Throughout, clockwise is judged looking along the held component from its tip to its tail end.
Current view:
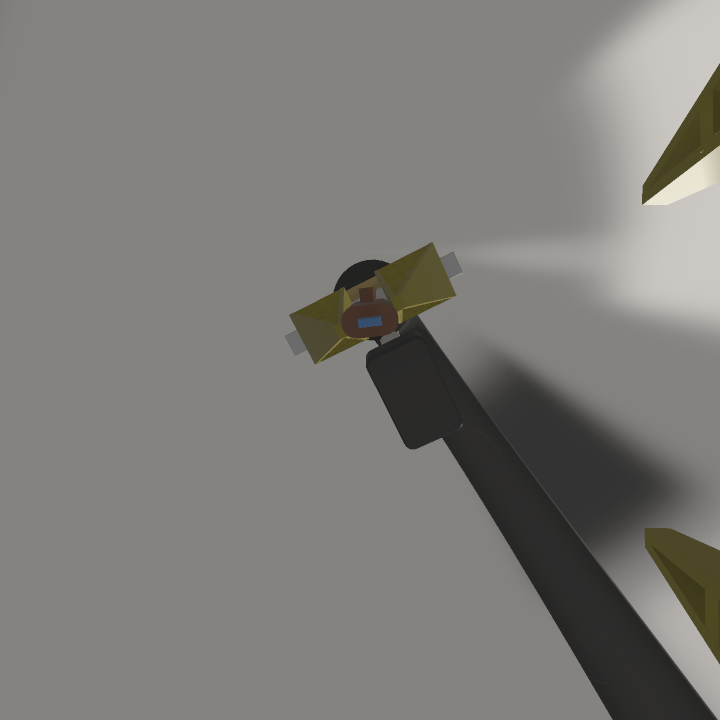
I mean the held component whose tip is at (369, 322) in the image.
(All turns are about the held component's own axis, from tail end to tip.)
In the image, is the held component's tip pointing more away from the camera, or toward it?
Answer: Toward

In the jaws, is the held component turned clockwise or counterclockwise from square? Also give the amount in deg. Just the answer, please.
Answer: Clockwise, 19°
